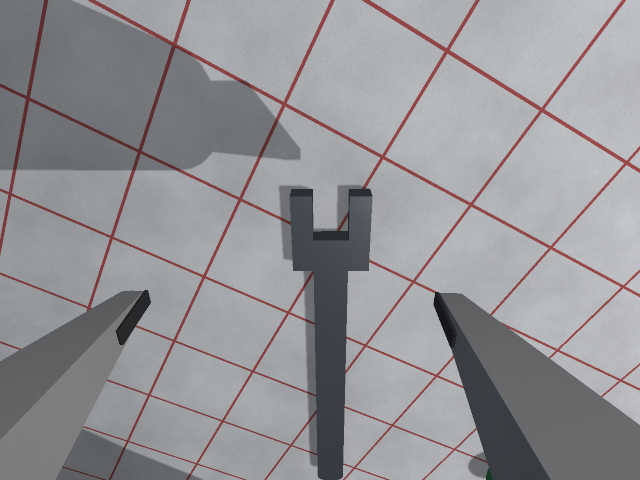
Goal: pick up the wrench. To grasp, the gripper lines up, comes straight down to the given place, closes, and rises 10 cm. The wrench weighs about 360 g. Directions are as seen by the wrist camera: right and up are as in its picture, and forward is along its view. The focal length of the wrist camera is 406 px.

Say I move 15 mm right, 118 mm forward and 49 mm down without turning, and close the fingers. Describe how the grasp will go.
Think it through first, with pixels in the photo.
Open fingertips: [258, 352] and [402, 353]
Their height above the table: 8 mm
Way in: clear.
The fingers overlap it by 3 mm from their tips.
Width at the pads: 17 mm
Once gripped, the pads press on it head-on.
Weight: about 360 g
Center of mass: [330, 347], 2 mm horizontally from the middle of where it's gripped
The pads can hold that.
Answer: It's held firmly, and lifts cleanly.

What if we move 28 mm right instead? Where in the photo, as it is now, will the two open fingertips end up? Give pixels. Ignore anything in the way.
[242, 296] and [527, 298]
